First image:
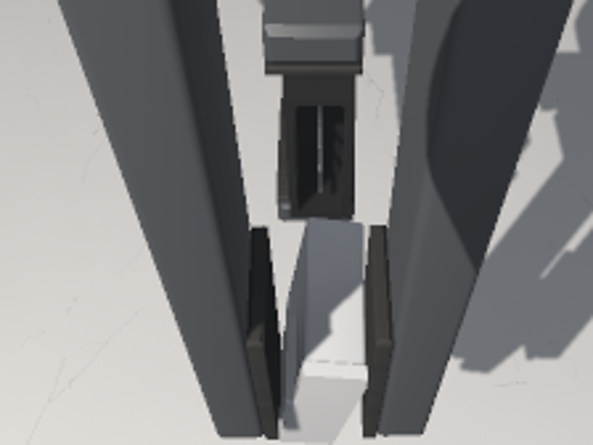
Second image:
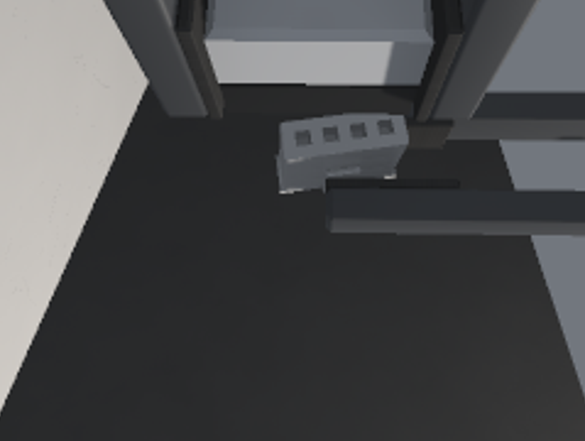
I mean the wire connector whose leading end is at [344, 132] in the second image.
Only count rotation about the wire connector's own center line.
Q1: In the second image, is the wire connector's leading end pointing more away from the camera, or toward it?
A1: Toward
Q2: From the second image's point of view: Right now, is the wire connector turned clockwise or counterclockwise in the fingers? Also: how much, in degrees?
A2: Counterclockwise, 10 degrees
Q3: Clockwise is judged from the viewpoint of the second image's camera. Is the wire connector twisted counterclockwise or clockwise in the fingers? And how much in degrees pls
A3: Counterclockwise, 10 degrees
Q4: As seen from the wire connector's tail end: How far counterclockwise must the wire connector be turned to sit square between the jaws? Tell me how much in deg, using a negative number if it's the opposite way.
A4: 10
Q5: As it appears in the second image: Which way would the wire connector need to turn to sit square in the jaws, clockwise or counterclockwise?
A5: Clockwise
